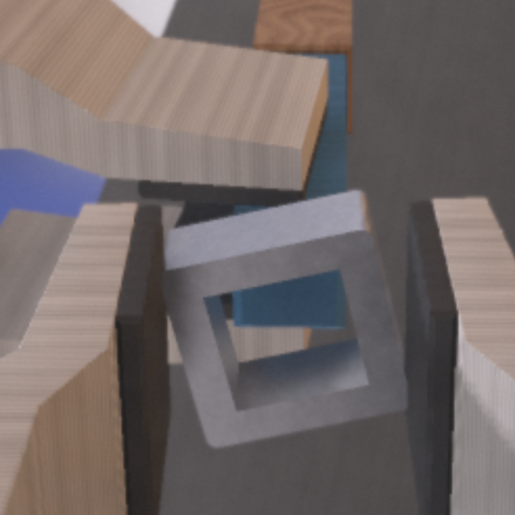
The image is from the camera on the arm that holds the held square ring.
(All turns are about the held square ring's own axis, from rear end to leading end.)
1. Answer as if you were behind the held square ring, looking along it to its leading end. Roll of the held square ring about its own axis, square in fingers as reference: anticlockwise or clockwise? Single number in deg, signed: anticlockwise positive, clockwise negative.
12
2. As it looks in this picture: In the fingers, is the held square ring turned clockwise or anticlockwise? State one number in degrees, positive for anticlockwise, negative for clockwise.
12
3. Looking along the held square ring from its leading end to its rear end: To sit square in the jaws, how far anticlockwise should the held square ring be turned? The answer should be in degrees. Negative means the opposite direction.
12
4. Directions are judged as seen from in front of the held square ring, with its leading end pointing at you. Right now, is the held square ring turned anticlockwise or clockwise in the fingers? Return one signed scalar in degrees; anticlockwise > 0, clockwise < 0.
-12
